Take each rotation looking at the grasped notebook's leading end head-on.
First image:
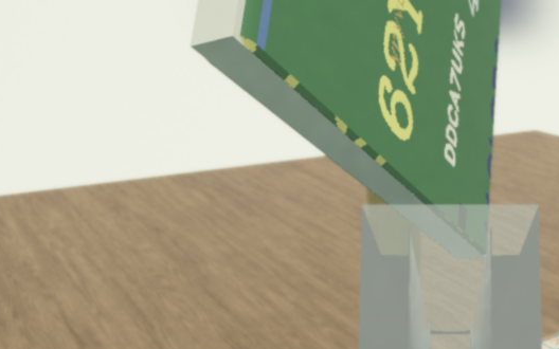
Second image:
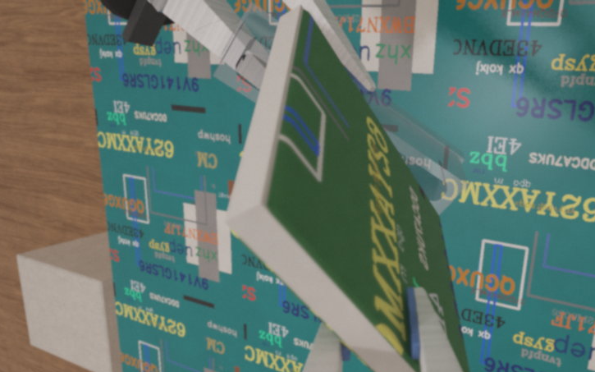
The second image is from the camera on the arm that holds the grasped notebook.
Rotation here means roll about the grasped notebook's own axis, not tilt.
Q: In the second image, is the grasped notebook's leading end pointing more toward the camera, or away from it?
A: Away
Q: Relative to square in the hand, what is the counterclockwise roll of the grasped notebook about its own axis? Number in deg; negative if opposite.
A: -28.1
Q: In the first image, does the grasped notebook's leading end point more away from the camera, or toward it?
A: Toward
